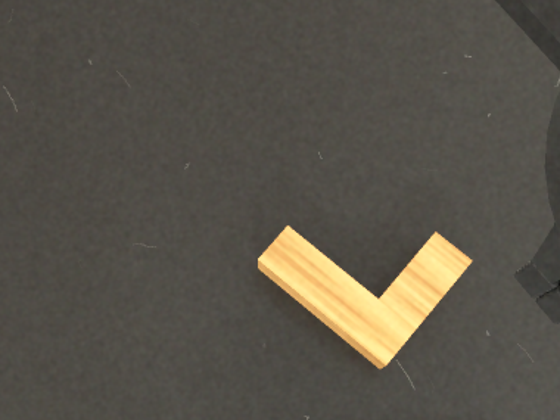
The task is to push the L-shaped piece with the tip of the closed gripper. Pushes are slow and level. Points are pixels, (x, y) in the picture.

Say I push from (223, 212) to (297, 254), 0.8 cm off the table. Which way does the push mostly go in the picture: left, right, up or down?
right

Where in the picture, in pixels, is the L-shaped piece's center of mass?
(365, 292)

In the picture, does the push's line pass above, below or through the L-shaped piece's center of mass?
Through it

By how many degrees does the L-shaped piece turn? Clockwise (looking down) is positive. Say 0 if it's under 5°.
0
